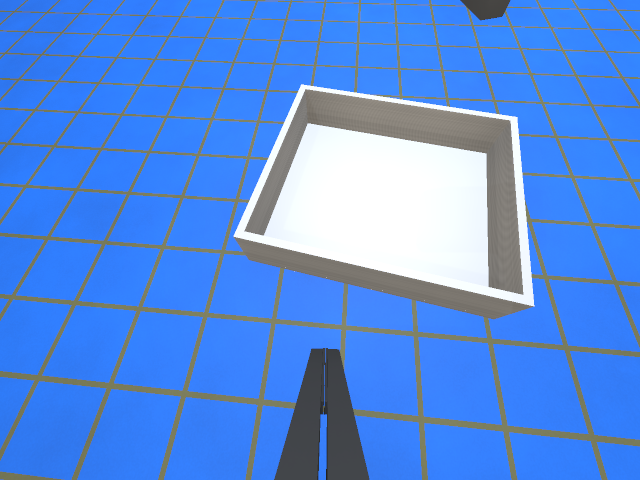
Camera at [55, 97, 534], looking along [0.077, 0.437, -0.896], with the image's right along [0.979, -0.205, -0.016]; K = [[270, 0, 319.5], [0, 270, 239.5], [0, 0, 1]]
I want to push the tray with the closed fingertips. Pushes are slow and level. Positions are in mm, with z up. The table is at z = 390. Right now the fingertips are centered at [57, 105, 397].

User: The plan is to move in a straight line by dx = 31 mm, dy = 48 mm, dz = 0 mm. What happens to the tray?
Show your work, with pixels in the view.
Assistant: The push goes from [325, 353] to [361, 249].
In the view, it goes mostly up.
The center of mass is at [383, 192].
The push's line passes through the center of mass.
Pushing up, through the center of mass, slides it with almost no turn.
Answer: It slides along with almost no turn.
